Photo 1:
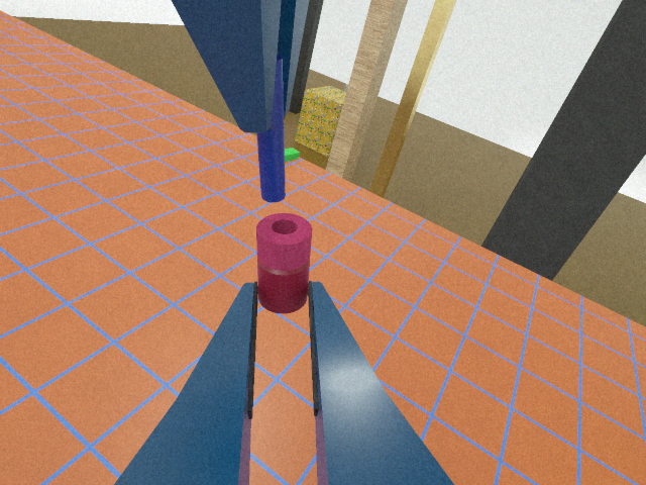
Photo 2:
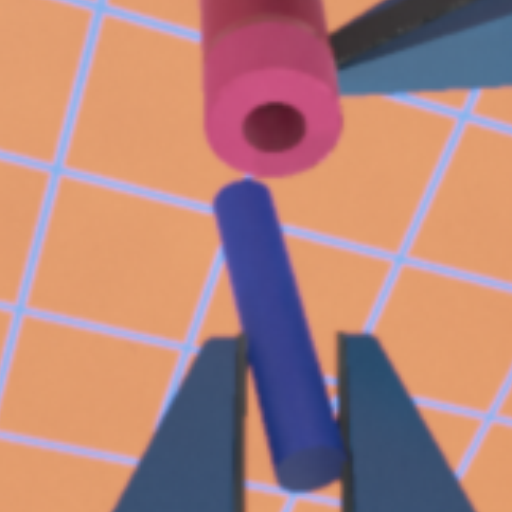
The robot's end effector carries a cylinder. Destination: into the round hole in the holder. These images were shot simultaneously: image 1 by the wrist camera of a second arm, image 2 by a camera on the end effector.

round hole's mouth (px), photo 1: [284, 226]
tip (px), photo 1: [273, 195]
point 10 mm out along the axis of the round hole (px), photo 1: [285, 189]
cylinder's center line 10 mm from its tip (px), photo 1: [271, 158]
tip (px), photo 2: [242, 202]
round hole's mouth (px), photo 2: [274, 127]
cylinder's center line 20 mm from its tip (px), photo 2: [283, 359]
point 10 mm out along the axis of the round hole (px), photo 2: [281, 196]
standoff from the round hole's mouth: 6.0 mm
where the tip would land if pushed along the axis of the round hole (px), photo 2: [239, 161]
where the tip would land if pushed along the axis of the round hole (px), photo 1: [273, 216]
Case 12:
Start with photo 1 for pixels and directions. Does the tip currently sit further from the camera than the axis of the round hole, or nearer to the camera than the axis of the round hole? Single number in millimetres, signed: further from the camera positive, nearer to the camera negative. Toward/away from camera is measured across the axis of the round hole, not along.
4.5
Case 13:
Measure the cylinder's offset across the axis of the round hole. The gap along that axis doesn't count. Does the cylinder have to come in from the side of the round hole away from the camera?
Yes
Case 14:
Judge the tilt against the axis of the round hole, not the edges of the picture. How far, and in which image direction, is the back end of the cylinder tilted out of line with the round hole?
2.2° to the left
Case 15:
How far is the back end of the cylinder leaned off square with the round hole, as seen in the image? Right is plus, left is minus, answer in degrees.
-2.2°
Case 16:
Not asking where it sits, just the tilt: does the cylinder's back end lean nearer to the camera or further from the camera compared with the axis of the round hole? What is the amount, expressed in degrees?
nearer, 6.6 degrees
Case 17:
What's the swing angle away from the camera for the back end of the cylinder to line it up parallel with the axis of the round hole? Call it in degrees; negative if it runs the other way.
6.6
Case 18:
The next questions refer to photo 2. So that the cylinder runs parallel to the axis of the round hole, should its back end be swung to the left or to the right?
left
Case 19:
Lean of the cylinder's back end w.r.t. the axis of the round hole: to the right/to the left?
right
